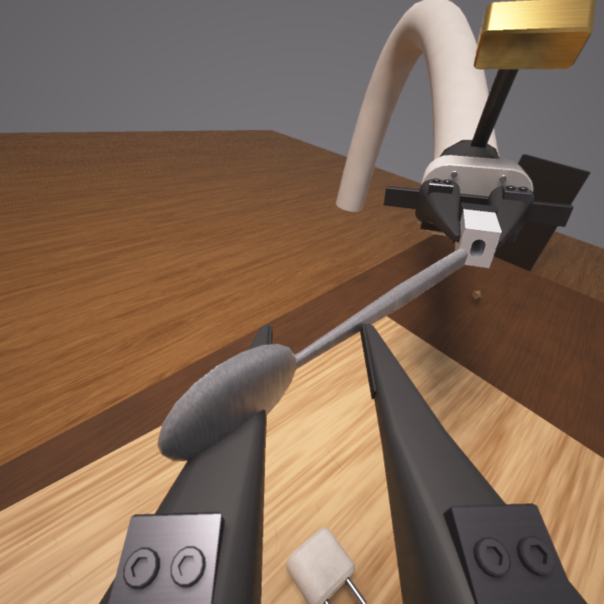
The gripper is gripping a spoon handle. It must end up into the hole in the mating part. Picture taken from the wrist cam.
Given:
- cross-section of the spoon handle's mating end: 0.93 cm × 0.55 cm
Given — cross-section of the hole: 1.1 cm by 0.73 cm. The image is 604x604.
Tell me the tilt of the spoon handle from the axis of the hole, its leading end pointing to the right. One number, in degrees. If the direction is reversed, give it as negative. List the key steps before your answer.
Leading end at (464, 255)
50 mm back along its center line: (412, 288)
If it were straight, that would be at (467, 306)
The difference has a component of 52.8 px to the left
At about 2.69 px/mm, that's 52.8 / 2.69 = 19.6 mm
Its rear end leans asin(19.6 / 50) = 23° that way, so its leading end points to the right
Answer: +23
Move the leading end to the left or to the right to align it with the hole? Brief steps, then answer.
Leading end at (464, 255), hole at (477, 248)
Gap along the axis ≈ 35.5 mm
Pushed straight in, it lands at (462, 231)
Its miss has a component of 13.3 px to the left
Scale that way ≈ 1.93 px/mm
Offset = 13.3 / 1.93 = 6.9 mm
Answer: Right
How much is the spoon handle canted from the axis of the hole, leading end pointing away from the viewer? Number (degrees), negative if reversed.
+10
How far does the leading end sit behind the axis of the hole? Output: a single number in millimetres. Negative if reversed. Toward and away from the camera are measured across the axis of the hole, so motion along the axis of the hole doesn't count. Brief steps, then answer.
Leading end at (464, 255), hole at (477, 248)
Gap along the axis ≈ 35.5 mm
Pushed straight in, it lands at (462, 231)
Its miss has a component of 19.5 px toward the viewer
Scale that way ≈ 1.62 px/mm
Offset = 19.5 / 1.62 = 12.0 mm
Answer: -12.0
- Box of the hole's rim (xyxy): [469, 239, 485, 257]
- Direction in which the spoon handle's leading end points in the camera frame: [0.70, -0.35, 0.62]
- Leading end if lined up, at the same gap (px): (481, 275)
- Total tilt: 25°
